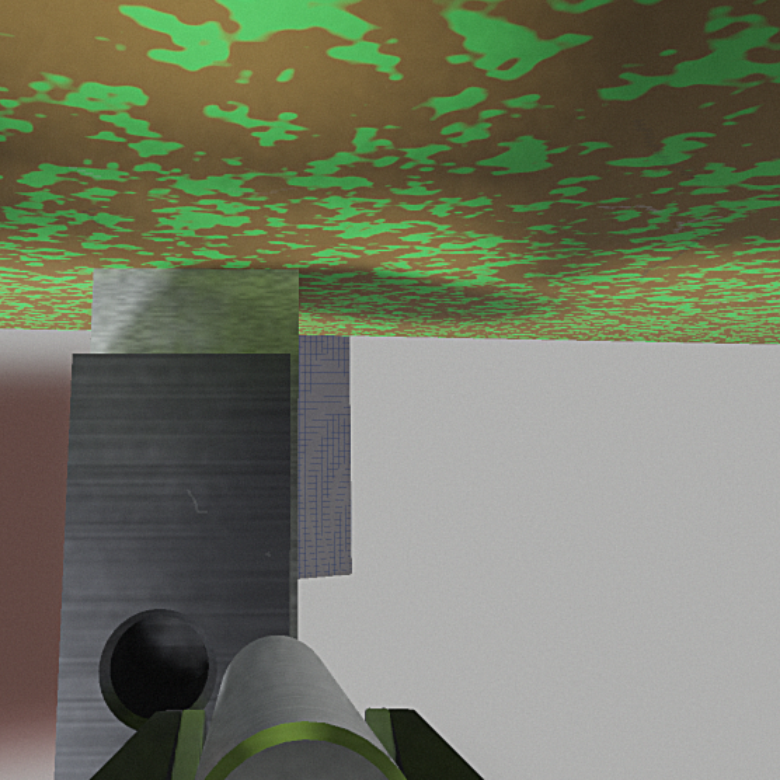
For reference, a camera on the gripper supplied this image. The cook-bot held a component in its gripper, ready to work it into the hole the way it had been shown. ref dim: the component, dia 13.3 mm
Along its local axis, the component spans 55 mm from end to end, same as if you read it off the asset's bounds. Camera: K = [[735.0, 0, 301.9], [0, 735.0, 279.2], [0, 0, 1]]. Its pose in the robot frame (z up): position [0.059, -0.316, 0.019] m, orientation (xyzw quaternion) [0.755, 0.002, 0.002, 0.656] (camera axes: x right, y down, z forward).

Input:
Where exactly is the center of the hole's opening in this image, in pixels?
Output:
[157, 670]
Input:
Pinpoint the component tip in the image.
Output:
[276, 696]
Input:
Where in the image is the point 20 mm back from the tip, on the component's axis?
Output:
[281, 731]
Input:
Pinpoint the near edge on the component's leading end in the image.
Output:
[287, 642]
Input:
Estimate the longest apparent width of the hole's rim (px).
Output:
106
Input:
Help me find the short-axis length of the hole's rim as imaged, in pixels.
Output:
99
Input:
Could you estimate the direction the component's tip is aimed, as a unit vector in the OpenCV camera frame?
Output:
[-0.06, 0.36, 0.93]
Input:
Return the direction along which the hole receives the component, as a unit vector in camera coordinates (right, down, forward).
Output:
[-0.02, 0.14, 0.99]
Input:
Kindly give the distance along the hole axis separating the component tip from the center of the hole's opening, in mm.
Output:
13
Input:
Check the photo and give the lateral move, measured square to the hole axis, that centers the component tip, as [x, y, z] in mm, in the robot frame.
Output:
[-16.2, 0.2, 1.7]
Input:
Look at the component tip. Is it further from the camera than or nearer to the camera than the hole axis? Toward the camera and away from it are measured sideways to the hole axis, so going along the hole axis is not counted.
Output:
nearer
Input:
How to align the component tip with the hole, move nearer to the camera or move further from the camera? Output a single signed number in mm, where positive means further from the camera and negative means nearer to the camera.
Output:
5
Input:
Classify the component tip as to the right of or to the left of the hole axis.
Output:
right
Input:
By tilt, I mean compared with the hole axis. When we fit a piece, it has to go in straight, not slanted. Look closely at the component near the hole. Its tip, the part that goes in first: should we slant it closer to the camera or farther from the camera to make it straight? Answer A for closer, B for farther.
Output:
A
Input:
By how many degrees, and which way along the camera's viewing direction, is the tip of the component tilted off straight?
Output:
13.6° away from the camera
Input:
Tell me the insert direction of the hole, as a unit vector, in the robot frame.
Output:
[-0.01, -1.00, 0.00]
